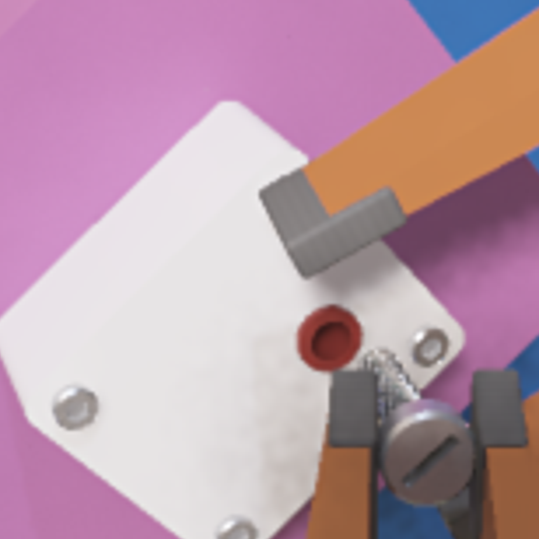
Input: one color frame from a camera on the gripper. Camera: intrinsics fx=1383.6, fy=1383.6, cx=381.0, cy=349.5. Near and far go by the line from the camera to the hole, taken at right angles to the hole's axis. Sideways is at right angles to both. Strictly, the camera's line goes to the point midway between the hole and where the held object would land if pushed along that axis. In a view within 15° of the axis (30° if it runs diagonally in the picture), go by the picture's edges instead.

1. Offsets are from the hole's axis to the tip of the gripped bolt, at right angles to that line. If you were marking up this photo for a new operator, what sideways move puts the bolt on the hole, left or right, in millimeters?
Left, 2.3 mm
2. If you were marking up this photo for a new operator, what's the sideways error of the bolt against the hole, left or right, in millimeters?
Right, 2.3 mm
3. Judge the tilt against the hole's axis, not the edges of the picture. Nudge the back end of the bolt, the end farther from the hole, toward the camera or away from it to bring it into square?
Away from it
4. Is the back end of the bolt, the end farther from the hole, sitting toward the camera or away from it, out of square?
Toward the camera
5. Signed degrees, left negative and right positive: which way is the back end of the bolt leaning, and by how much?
-5°
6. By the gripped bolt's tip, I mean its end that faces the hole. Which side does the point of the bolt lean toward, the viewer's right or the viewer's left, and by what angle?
The viewer's right, 5°
